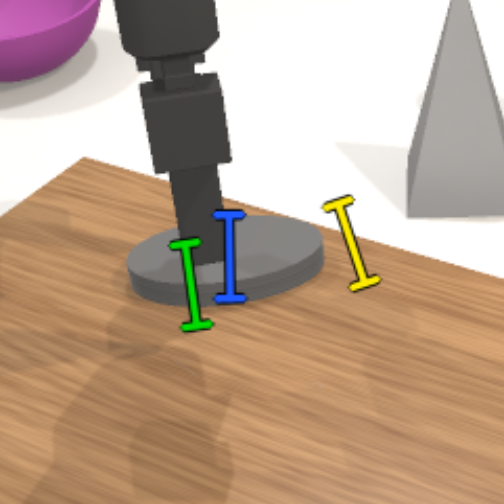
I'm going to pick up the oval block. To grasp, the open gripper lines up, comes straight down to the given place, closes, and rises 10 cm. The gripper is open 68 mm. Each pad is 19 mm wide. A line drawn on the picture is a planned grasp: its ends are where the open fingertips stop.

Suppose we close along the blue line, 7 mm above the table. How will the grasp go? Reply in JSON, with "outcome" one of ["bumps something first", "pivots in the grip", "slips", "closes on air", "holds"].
{"outcome": "holds"}
